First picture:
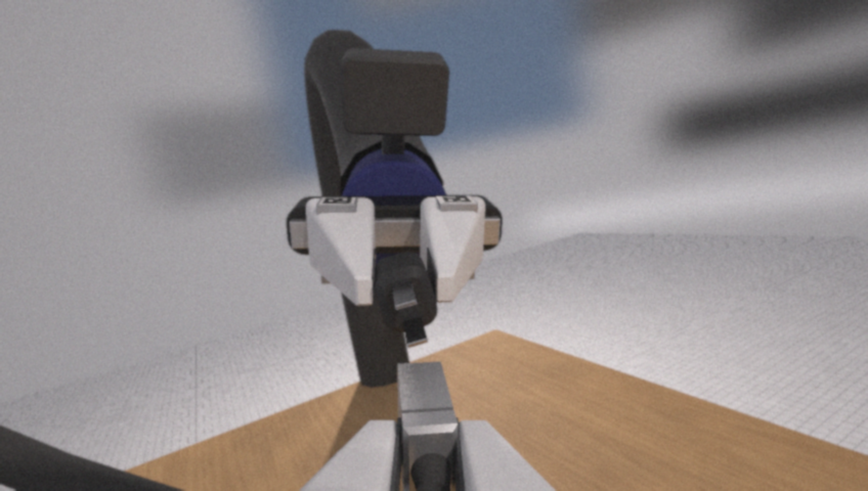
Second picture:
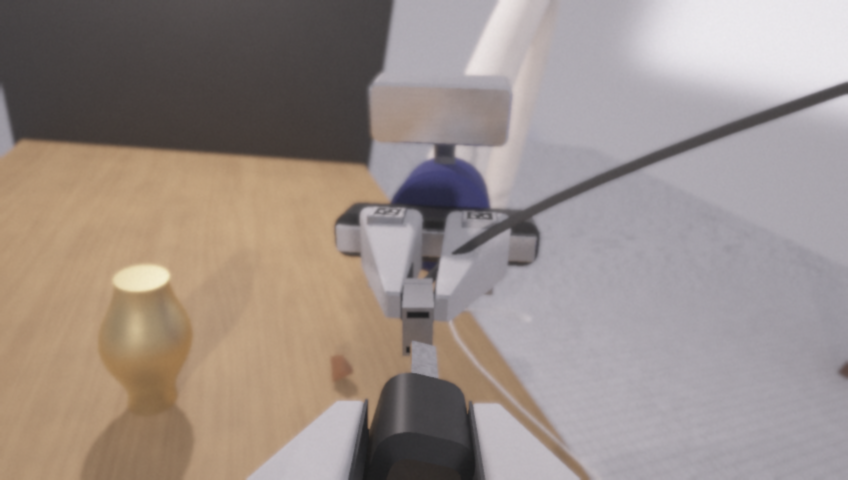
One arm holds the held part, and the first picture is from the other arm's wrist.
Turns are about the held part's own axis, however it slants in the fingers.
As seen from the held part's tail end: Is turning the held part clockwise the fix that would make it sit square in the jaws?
no
